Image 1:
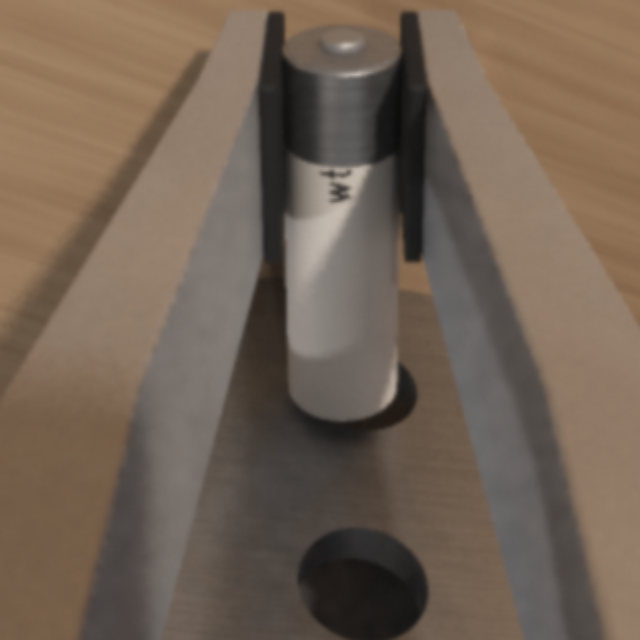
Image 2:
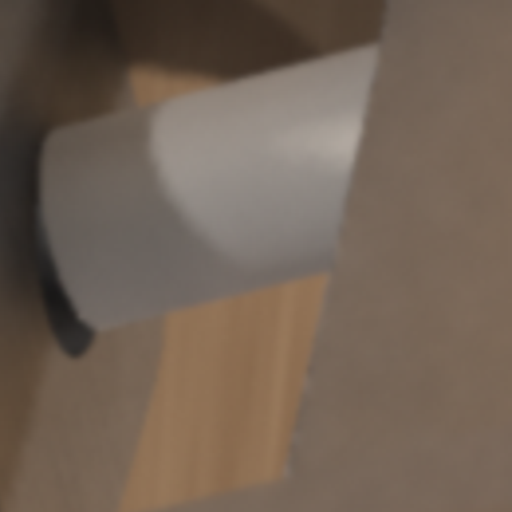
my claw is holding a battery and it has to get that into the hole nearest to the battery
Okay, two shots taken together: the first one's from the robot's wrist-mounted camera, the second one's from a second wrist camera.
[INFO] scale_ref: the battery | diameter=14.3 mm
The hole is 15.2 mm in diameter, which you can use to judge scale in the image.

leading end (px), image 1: (342, 386)
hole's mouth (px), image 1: (361, 386)
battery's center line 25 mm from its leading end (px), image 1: (342, 227)
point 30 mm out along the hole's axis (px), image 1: (396, 212)
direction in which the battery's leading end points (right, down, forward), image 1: [0.00, 0.91, 0.41]
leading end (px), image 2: (75, 230)
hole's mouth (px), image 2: (72, 249)
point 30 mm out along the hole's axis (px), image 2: (486, 218)
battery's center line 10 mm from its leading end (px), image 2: (209, 194)
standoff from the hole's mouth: 1.2 mm
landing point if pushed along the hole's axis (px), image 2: (58, 231)
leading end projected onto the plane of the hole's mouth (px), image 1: (341, 393)
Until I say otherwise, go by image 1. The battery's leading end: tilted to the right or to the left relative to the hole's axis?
right
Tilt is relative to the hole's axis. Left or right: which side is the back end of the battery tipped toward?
Left
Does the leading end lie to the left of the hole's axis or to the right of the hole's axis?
left
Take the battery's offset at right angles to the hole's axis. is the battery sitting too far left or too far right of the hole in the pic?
too far left
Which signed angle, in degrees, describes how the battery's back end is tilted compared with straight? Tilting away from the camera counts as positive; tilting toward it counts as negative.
+5°
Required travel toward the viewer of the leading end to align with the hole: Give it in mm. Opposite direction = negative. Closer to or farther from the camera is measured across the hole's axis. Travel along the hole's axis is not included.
-1.9
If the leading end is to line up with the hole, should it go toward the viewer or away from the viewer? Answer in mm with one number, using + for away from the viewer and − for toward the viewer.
1.9
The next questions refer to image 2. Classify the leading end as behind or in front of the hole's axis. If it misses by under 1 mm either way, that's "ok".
in front
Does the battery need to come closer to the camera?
No.
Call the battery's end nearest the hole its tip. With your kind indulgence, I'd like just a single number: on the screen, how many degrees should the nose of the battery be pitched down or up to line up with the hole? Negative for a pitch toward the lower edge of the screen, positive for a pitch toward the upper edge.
+10°
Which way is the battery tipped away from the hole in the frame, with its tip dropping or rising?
dropping
